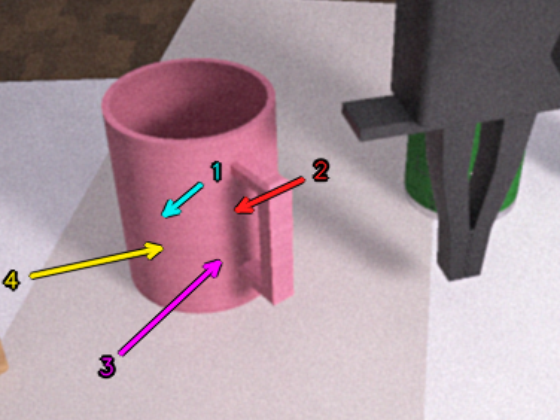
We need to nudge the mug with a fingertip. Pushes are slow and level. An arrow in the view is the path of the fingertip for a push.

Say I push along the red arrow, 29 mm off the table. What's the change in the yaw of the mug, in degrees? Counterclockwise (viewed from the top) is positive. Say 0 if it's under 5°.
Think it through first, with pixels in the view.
The push goes from [302, 179] to [237, 209].
In the view, it goes mostly left.
The center of mass is at [206, 202]. Projected to the push's height, it's at [208, 223].
The push's line passes through the center of mass.
Pushing left, through the center of mass, slides it with almost no turn.
Answer: 0
